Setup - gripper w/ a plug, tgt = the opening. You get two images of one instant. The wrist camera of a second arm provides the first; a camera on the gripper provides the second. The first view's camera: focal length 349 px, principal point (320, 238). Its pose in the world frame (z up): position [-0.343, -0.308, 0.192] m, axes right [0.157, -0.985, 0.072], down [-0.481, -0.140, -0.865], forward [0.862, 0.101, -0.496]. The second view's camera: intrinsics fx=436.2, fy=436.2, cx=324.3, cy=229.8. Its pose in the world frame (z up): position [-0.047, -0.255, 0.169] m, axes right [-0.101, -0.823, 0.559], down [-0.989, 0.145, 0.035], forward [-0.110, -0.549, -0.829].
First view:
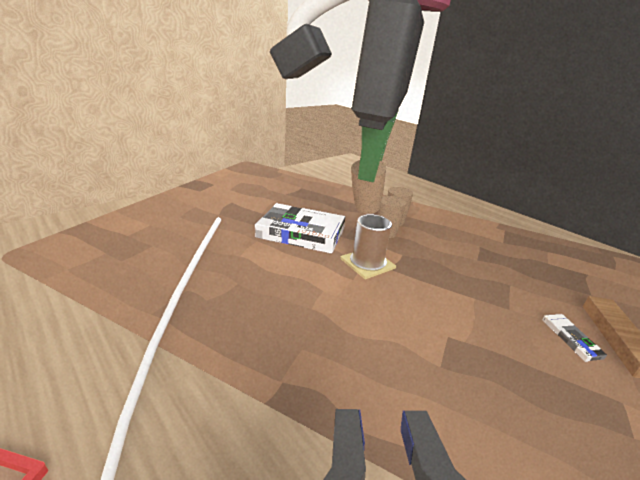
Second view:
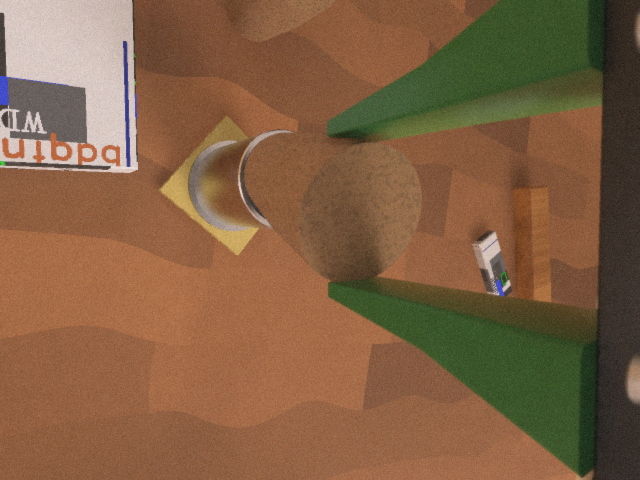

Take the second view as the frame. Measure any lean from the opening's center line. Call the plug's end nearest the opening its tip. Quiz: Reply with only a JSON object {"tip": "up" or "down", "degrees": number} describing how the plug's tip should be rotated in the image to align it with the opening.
{"tip": "down", "degrees": 15.2}
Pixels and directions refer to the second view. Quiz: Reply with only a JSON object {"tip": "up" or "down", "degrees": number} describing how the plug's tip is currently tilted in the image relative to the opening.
{"tip": "up", "degrees": 15.2}
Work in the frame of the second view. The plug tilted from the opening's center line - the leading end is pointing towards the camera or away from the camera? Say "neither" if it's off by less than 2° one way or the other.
Away
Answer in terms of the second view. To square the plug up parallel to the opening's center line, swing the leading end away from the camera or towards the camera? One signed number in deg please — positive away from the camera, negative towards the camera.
-7.1
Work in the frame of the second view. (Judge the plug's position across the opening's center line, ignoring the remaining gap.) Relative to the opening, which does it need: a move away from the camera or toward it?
away
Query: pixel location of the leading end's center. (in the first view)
(367, 205)
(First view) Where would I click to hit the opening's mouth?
(374, 221)
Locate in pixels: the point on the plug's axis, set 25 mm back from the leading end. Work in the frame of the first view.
(368, 183)
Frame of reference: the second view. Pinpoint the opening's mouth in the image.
(285, 179)
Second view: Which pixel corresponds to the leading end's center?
(283, 174)
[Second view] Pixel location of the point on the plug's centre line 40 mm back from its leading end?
(361, 214)
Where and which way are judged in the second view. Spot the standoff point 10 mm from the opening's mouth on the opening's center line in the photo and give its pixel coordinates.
(302, 177)
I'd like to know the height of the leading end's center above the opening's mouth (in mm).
14.5 mm
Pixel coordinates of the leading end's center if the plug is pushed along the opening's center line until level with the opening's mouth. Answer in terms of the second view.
(260, 177)
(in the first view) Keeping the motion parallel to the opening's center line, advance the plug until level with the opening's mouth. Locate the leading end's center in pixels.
(365, 219)
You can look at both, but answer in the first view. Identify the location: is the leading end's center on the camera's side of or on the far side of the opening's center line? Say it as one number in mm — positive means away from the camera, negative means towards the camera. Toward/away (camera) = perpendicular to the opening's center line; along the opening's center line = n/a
+1.1
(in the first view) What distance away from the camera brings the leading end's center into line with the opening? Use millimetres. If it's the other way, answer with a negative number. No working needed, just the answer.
-1.1
